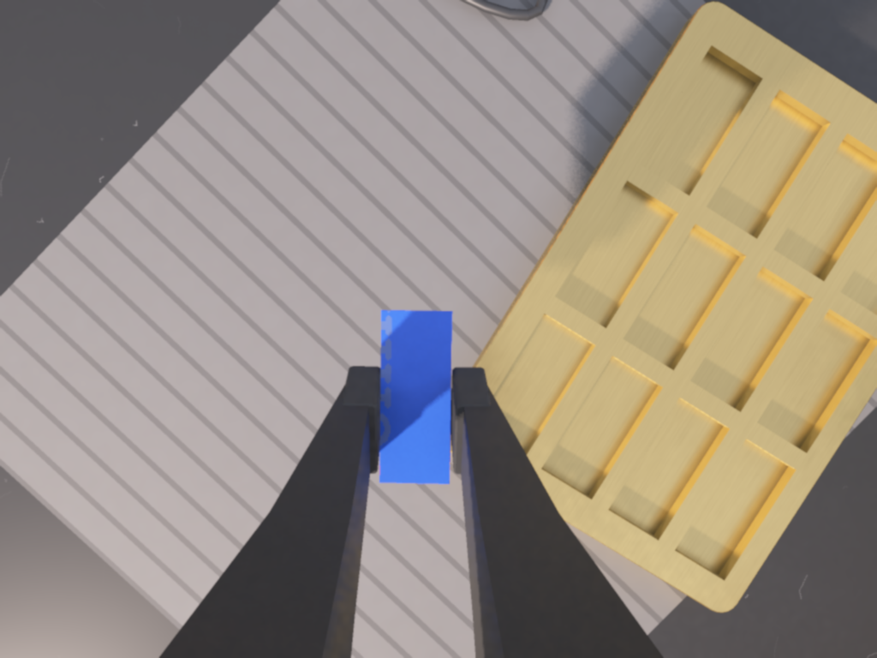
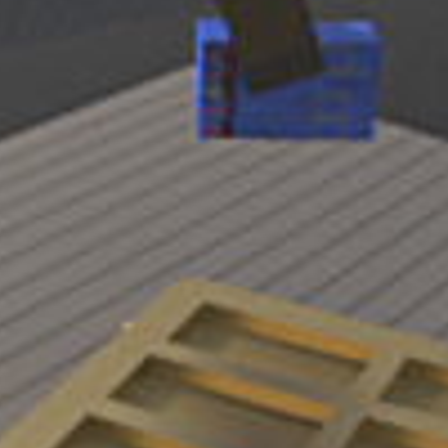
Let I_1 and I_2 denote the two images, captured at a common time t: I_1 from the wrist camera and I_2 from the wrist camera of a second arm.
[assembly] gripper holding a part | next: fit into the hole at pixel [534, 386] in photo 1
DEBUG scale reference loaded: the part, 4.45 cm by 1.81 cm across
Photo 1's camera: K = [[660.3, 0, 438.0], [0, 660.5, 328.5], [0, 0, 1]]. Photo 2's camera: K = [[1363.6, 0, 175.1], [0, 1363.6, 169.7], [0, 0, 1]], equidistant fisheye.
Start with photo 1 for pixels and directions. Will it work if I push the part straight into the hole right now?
Not yet. Swing the part's back end 2.3° right, pivoting on its leading end. Twist it 30.9° clockwise, as seen from its back end. Shift the part 40 mm right and 6 mm toward the bottom of the picture. Then push it straight in.
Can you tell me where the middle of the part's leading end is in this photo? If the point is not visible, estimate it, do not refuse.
[420, 385]
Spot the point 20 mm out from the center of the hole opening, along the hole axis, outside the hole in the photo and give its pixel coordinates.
[544, 394]
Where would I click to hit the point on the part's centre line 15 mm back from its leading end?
[417, 392]
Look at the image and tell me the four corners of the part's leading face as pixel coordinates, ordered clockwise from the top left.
[391, 310], [452, 311], [450, 461], [389, 459]
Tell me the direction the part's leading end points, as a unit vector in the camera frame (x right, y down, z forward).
[0.03, -0.03, 1.00]
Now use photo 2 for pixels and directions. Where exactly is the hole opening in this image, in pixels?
[272, 344]
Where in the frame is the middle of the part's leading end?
[282, 127]
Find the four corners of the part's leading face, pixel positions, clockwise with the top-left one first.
[193, 114], [360, 117], [373, 141], [198, 139]
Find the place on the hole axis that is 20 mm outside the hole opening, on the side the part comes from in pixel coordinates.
[276, 273]
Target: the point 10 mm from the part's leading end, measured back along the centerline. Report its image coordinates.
[284, 91]
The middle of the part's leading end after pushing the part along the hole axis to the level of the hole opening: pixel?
[275, 265]
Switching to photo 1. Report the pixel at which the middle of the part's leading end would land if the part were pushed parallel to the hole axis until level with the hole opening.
[422, 370]
